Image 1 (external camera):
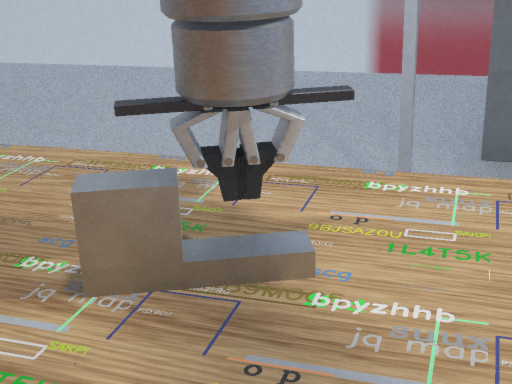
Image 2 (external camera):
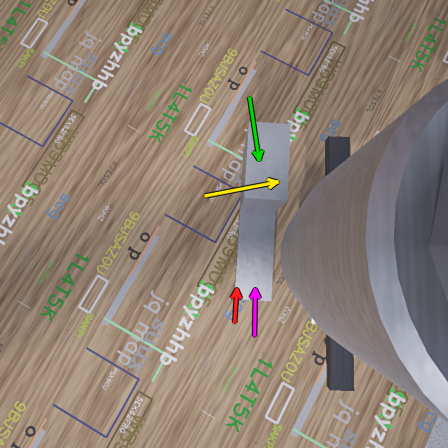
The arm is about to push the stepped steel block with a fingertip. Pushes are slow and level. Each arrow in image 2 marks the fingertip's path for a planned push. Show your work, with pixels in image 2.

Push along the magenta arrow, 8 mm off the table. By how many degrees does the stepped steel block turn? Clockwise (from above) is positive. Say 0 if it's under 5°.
Center of mass: (260, 195)
Path: (254, 335) to (255, 289)
Looking along the push, its line passes 1 mm left of the center of mass.
That leaves almost no lever to turn it.
Answer: 0
